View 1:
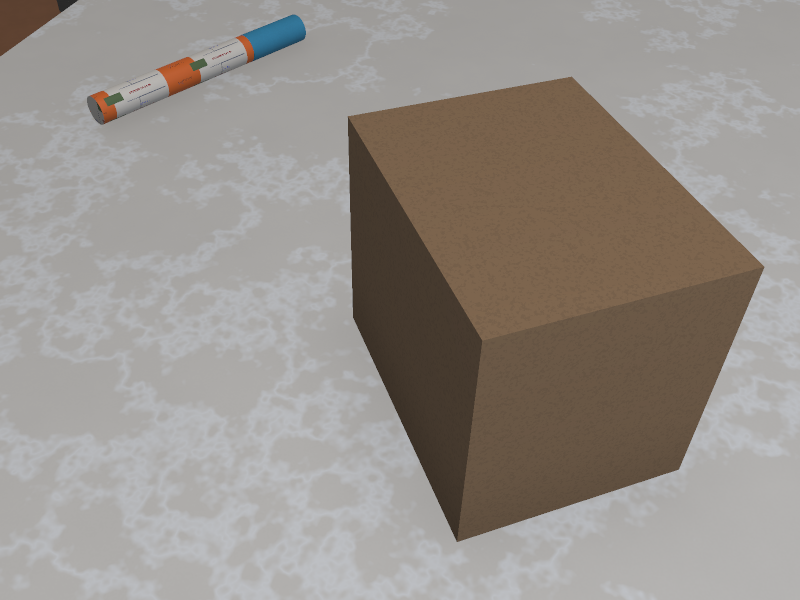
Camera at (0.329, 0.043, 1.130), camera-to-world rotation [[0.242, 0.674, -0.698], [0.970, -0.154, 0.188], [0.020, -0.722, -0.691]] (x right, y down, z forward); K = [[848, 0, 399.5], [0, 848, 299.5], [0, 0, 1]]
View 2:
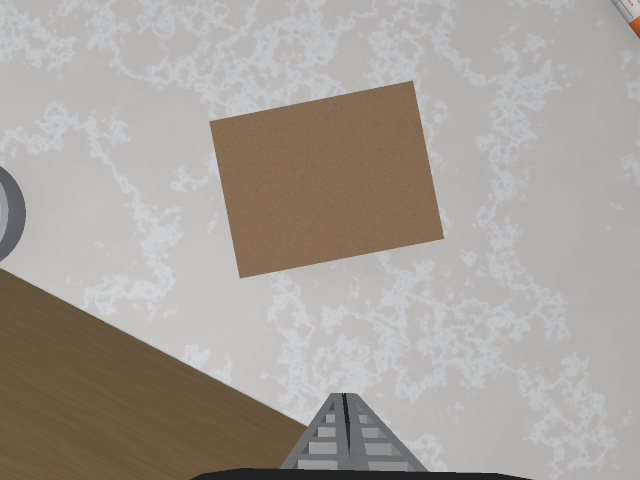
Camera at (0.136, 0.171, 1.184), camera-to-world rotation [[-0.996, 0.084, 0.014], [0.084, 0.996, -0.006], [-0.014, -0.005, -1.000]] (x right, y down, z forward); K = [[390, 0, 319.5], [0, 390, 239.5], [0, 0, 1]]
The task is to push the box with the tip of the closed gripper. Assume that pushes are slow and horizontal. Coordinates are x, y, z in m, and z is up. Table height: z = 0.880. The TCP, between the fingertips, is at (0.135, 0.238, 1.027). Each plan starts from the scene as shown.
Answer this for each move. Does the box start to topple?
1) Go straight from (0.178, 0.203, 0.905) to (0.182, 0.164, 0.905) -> No
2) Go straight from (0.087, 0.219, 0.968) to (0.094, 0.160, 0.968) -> No
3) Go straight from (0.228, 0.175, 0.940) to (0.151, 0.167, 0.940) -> No
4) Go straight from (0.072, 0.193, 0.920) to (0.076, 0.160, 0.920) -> No
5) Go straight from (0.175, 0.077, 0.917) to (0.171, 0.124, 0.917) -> No
